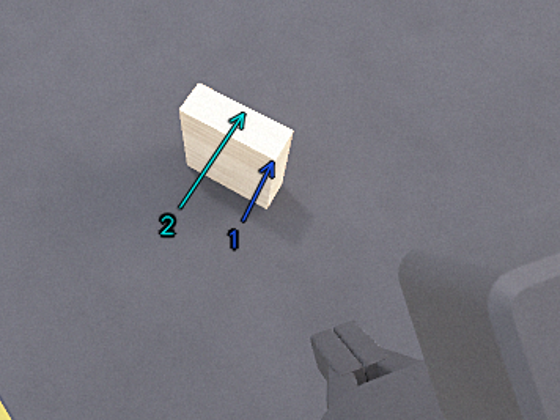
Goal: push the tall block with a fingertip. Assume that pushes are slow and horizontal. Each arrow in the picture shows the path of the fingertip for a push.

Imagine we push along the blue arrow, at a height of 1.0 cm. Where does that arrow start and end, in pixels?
From [243, 220] to [272, 162]

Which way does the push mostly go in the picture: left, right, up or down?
up

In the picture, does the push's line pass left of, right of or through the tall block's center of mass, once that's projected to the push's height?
Right of it

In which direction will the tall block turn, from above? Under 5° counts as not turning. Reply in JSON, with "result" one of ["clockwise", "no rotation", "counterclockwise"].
{"result": "counterclockwise"}
